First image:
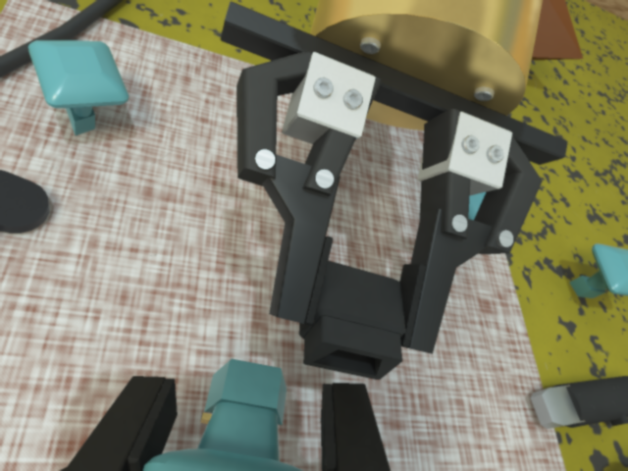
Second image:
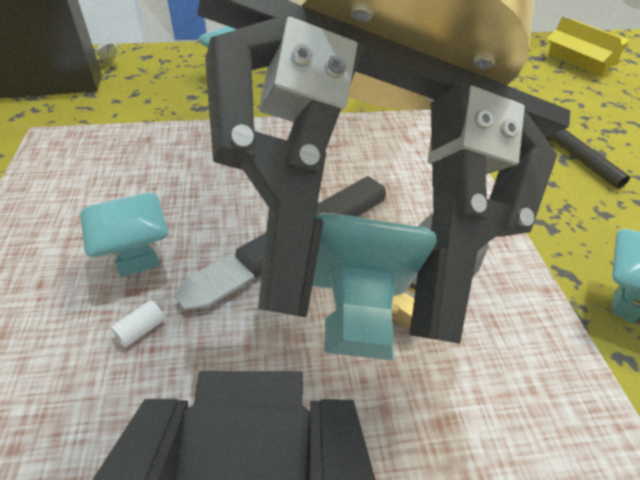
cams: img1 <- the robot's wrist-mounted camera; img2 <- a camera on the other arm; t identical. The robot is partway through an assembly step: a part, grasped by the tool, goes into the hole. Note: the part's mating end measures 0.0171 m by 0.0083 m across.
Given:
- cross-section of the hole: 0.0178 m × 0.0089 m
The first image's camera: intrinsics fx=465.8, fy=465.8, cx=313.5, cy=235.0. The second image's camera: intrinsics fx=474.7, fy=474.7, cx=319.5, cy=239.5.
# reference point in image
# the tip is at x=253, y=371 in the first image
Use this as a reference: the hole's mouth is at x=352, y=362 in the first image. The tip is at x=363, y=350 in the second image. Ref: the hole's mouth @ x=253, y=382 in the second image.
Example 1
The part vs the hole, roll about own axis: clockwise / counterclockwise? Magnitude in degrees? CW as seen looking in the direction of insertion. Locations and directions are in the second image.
8 degrees counterclockwise

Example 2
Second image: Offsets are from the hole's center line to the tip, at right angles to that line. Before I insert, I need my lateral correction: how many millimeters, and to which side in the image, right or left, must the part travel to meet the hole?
25 mm, left

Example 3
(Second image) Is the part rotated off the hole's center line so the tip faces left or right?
Left

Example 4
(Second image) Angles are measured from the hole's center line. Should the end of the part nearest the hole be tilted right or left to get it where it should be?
right
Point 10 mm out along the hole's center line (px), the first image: x=353, y=402
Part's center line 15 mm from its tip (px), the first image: x=241, y=440
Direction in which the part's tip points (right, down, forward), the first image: [0.08, -0.73, 0.68]
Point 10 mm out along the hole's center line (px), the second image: x=256, y=339
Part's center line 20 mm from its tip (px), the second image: x=362, y=276
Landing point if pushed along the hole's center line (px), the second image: x=365, y=382
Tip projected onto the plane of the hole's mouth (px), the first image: x=257, y=340
